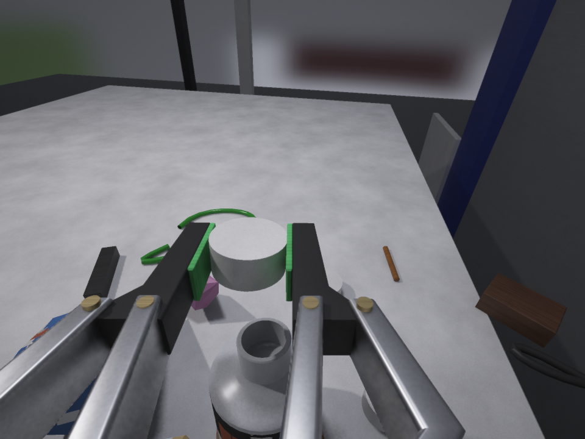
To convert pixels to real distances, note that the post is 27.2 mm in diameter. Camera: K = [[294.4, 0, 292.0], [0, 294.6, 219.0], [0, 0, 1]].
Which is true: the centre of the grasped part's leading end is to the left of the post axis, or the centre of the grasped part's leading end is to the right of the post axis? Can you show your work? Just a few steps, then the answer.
Leading end at x=249, y=266, post at x=263, y=337
Gap along the axis ≈ 43.2 mm
Pushed straight on, it lands at x=254, y=336
Its miss has a component of 9.1 px to the left
Scale that way ≈ 2.05 px/mm
Offset = 9.1 / 2.05 = 4.4 mm
Answer: Left

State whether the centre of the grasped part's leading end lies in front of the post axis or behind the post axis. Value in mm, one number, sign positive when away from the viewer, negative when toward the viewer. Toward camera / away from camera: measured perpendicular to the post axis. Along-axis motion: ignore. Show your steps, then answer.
Leading end at x=249, y=266, post at x=263, y=337
Gap along the axis ≈ 43.2 mm
Pushed straight on, it lands at x=254, y=336
Its miss has a component of 2.2 px away from the viewer
Scale that way ≈ 1.66 px/mm
Offset = 2.2 / 1.66 = 1.3 mm
Answer: 1.3

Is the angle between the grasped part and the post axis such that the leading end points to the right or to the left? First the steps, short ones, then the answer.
Leading end at x=249, y=266
10 mm back along its center line: x=249, y=246
If it were straight, that would be at x=247, y=246
The difference has a component of 1.3 px to the right
At about 2.47 px/mm, that's 1.3 / 2.47 = 0.5 mm
Its tail end leans asin(0.5 / 10) = 3° that way, so its leading end points to the left
Answer: Left

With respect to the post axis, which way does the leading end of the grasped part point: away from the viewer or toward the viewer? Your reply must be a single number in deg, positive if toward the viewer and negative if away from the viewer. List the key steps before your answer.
If it were straight, the grasped part would be seen about 53° from end-on
It's seen about 51° from end-on
Its tail end leans 53 - 51 = 2° toward the viewer, so its leading end points away from the viewer
Answer: -2

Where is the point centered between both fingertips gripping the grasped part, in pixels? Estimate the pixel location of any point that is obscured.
x=252, y=237

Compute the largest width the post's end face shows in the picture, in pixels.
53

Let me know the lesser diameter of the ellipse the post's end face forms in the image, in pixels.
43

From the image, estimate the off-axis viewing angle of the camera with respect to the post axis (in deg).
40

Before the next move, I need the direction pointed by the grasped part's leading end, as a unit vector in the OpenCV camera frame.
[-0.06, 0.87, 0.49]
